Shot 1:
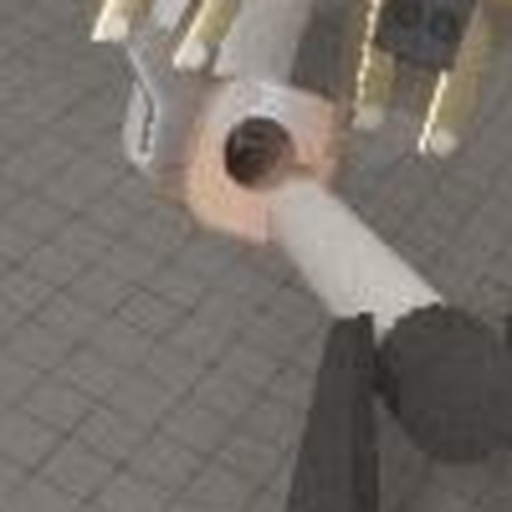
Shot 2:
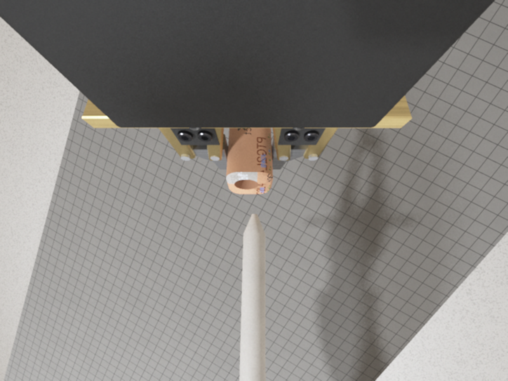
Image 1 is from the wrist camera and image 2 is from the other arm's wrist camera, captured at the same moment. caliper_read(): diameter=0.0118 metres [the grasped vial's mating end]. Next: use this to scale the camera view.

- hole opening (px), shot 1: (259, 154)
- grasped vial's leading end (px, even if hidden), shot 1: (291, 203)
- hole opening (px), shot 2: (246, 184)
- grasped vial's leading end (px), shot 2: (254, 214)
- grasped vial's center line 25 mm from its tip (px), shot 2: (253, 262)
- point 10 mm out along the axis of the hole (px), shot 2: (246, 201)
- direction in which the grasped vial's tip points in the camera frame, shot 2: [0.01, -0.96, 0.26]
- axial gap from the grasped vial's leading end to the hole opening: 15.1 mm
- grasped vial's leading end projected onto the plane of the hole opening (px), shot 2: (254, 189)
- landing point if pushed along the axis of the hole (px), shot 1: (271, 196)

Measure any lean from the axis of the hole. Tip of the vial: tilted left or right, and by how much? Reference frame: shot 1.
Right by 3°

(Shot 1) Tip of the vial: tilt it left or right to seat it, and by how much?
Left by 3°

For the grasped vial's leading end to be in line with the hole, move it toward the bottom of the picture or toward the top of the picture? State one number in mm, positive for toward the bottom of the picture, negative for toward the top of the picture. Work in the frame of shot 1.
-7.5

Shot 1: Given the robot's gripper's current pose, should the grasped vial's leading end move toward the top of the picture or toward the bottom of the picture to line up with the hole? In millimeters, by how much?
7.5 mm up

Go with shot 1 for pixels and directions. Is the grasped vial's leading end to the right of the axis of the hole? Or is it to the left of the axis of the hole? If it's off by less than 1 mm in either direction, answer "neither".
right

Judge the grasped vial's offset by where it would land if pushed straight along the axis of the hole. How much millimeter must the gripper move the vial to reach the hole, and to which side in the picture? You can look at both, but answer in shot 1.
2.2 mm to the left

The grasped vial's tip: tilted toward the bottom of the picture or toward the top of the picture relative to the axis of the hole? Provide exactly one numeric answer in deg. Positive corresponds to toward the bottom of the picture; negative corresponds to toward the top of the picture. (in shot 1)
-6

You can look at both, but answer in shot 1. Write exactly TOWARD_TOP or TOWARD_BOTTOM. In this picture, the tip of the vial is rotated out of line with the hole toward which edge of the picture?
TOWARD_TOP

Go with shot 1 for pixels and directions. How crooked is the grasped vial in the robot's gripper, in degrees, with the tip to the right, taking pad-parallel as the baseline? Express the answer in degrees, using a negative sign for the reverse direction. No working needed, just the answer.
-12
